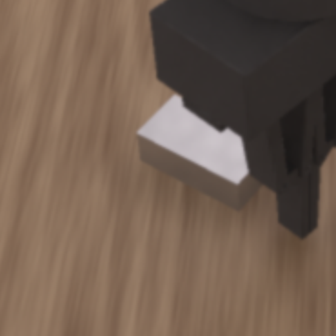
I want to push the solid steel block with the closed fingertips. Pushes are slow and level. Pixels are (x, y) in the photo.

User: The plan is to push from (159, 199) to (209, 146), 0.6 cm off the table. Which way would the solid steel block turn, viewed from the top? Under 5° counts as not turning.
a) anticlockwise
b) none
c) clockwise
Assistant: c
